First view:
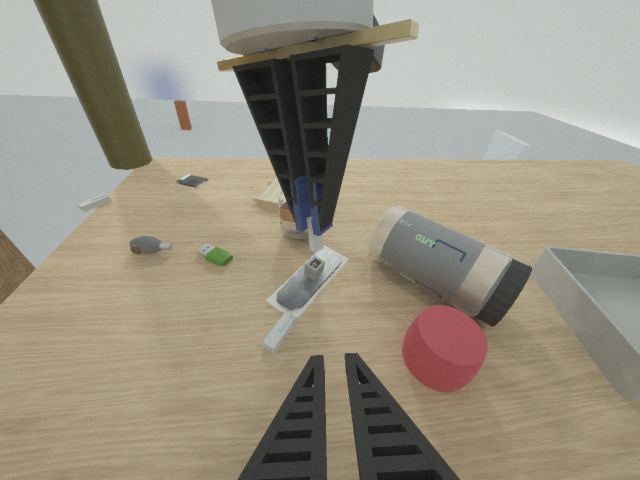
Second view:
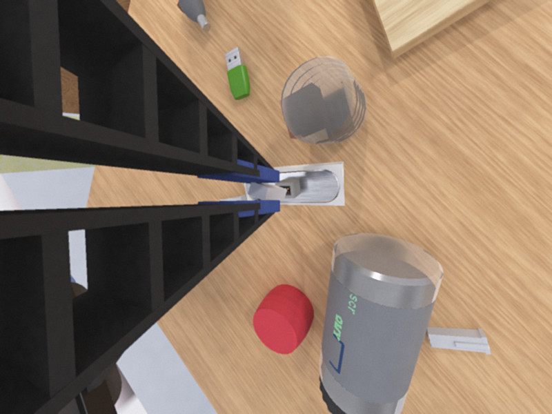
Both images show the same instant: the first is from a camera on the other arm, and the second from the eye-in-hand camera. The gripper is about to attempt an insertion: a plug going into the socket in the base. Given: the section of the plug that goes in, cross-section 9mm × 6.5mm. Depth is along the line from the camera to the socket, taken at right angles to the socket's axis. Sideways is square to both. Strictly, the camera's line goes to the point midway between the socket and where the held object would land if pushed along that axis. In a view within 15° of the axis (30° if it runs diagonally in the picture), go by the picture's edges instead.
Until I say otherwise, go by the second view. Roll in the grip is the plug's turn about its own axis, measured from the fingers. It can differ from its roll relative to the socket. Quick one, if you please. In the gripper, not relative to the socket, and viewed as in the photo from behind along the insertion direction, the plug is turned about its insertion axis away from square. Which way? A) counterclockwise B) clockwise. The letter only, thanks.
B
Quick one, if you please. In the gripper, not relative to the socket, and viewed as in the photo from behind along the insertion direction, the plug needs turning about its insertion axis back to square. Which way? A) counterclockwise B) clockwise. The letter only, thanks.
A
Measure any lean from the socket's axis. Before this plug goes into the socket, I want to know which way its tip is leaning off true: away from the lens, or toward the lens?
Away from the lens
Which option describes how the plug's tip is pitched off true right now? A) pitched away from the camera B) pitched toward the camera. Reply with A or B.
A
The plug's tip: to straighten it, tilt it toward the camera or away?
Toward, by 12.1°.
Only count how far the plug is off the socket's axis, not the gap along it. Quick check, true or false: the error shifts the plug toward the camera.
True
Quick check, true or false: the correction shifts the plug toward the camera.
False
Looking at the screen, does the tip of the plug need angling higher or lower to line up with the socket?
Higher
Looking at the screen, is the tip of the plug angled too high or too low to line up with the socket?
Too low
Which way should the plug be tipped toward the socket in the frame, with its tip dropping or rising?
rising
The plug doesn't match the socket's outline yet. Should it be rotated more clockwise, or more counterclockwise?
It should be rotated more counterclockwise.
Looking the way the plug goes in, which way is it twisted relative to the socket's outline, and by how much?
Clockwise, 20.5°
